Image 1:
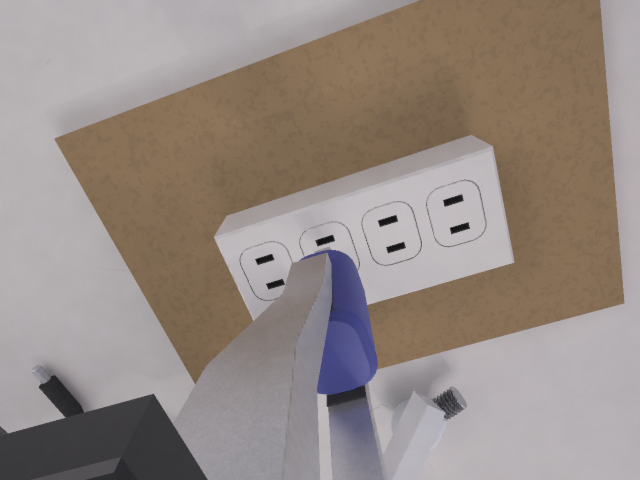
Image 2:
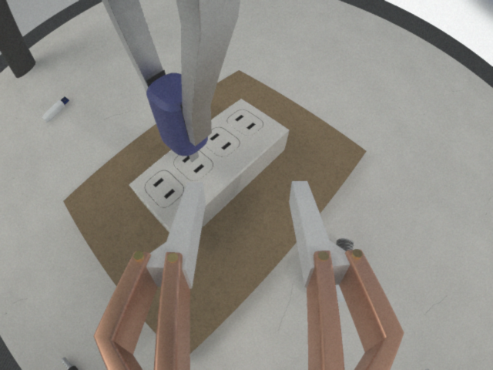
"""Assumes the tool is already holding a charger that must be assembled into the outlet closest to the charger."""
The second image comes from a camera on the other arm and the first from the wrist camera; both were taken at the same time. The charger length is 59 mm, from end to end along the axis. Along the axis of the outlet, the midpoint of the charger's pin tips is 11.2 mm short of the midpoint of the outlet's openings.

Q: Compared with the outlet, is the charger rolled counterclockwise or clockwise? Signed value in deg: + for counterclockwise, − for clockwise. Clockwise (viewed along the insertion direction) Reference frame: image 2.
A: 0

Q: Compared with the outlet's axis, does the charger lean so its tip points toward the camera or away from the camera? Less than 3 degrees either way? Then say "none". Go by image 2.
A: none

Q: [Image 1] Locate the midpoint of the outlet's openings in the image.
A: [329, 253]

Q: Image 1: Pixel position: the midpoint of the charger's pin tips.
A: [327, 263]

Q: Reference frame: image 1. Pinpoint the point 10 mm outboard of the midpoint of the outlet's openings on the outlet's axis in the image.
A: [330, 263]

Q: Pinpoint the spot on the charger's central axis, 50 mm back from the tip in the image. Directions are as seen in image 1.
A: [330, 340]

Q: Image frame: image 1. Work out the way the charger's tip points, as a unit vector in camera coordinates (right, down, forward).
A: [0.00, -0.41, 0.91]

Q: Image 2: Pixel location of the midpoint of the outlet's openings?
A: [193, 163]

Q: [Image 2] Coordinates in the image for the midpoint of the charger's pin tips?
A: [188, 154]

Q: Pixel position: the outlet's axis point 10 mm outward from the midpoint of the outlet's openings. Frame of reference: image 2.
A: [190, 155]

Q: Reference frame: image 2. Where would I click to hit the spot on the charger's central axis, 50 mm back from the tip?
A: [175, 99]

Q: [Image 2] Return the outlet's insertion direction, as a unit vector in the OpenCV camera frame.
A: [-0.03, 0.48, 0.88]

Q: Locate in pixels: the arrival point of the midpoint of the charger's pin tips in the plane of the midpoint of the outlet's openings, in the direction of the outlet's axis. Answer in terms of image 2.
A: [191, 163]

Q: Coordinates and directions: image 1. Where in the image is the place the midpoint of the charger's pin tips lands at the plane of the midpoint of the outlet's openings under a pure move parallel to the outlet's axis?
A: [327, 252]
